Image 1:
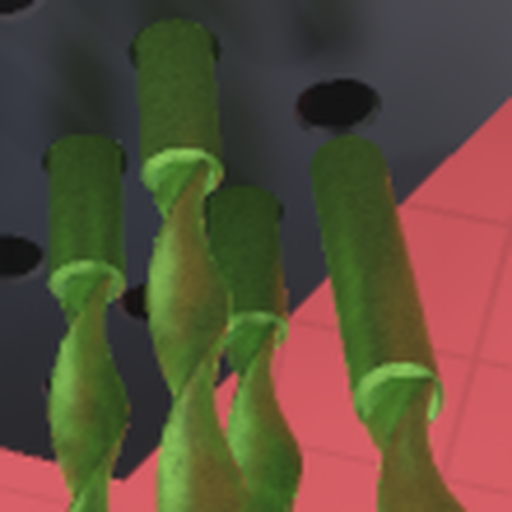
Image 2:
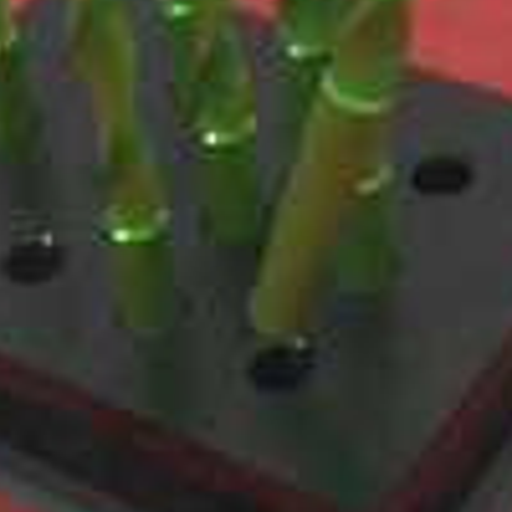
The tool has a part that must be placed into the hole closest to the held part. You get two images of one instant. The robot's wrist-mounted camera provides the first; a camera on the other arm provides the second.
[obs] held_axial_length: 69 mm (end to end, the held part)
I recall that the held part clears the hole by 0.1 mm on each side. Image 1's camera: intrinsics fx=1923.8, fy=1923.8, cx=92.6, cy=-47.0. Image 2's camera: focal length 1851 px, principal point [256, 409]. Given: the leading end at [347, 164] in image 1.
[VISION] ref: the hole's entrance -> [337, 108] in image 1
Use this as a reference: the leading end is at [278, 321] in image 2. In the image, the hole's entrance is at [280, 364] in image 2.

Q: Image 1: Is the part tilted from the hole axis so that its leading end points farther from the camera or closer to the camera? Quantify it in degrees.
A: farther, 18°

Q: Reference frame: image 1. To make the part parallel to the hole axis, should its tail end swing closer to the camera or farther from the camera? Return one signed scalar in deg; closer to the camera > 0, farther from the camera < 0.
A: -18

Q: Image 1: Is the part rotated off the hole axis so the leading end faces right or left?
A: left

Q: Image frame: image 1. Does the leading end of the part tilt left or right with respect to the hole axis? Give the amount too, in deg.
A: left, 2°

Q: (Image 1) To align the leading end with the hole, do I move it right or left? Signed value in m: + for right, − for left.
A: -0.0002
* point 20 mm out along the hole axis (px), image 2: [262, 219]
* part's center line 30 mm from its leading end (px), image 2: [357, 89]
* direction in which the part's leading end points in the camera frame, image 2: [-0.22, 0.63, 0.75]
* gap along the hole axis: 0.0065 m
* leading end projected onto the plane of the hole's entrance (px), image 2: [284, 365]
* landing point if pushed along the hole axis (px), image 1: [338, 105]

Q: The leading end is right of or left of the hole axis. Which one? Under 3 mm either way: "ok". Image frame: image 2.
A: ok
